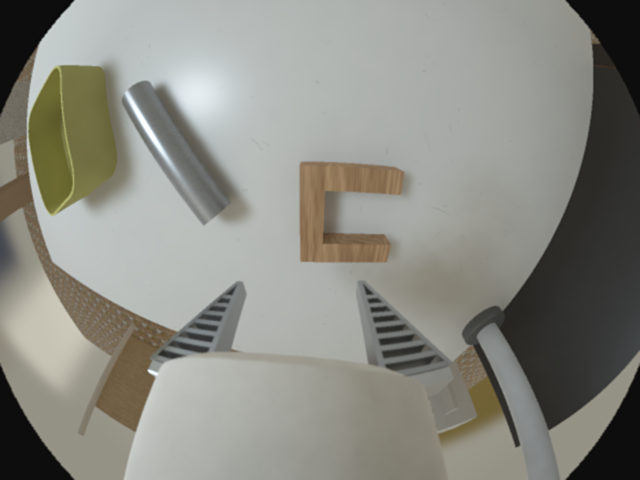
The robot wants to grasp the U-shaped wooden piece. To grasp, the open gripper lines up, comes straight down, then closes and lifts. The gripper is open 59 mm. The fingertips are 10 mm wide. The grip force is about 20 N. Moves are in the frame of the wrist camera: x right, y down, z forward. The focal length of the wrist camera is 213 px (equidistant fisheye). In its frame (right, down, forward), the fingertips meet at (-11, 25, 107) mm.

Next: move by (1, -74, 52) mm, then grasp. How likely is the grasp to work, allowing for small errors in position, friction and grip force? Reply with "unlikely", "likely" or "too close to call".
unlikely

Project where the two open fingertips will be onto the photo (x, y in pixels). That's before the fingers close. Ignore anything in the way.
(270, 177) and (346, 175)

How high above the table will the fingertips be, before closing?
10 mm
